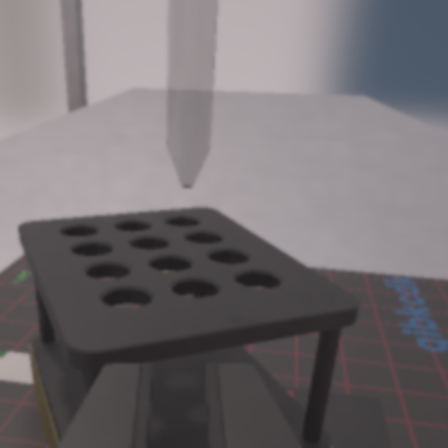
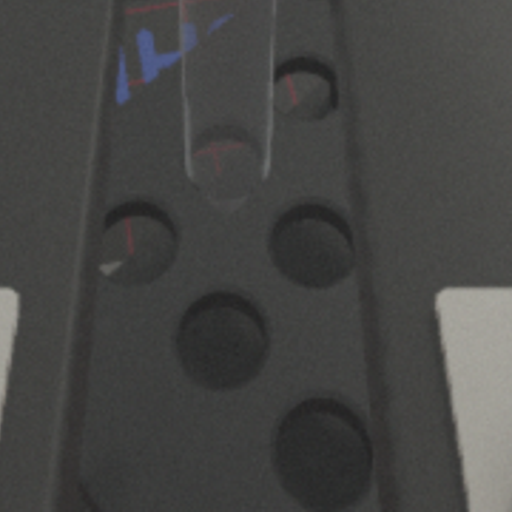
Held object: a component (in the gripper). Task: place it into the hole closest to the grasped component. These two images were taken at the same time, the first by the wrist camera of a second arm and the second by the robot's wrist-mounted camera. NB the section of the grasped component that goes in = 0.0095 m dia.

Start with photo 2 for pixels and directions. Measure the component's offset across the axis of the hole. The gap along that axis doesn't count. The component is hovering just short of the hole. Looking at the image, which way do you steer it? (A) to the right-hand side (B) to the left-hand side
B
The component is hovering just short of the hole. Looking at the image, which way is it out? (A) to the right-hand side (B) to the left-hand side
A
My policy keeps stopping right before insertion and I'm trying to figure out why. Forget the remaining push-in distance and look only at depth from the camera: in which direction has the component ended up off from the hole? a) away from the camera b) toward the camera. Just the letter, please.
a
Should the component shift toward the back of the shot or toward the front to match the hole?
Toward the front
